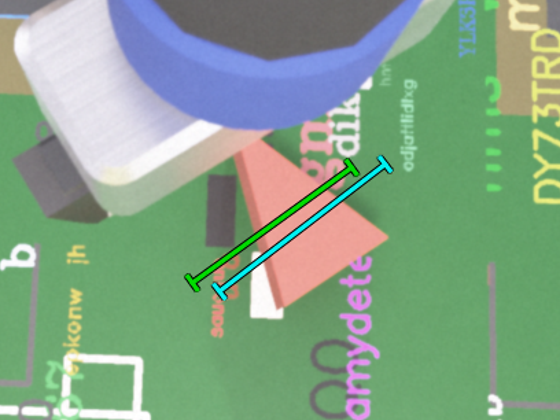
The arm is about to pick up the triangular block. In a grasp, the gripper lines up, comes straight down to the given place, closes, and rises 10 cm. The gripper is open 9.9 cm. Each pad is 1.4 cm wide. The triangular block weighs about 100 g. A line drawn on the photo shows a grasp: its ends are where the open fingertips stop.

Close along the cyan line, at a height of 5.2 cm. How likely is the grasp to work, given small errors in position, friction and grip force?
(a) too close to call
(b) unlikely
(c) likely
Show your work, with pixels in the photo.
Open fingertips: (219, 291) and (385, 164)
Way in: clear.
Between the pads: nothing. They close 1.0 cm short of it.
Answer: b
